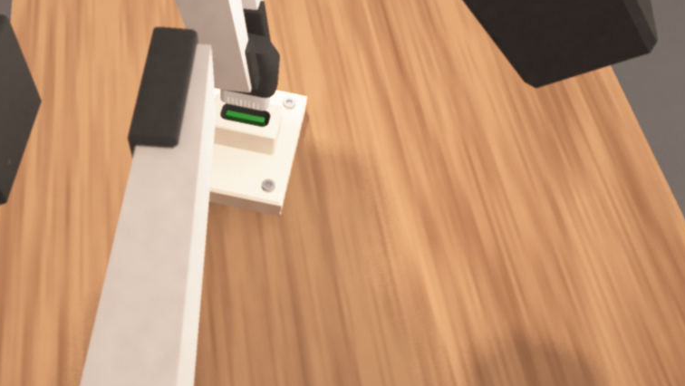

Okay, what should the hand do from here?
It's lined up and straight, so guide it straight in.
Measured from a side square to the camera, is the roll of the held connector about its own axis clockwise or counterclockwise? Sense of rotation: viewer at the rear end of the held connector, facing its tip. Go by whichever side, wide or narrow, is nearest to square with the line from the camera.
Clockwise
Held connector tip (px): (245, 99)
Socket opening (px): (245, 115)
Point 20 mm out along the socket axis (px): (245, 76)
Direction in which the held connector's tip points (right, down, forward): [-0.09, 0.49, 0.86]
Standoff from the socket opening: 8.5 mm
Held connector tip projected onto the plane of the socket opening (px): (245, 115)
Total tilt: 0 degrees
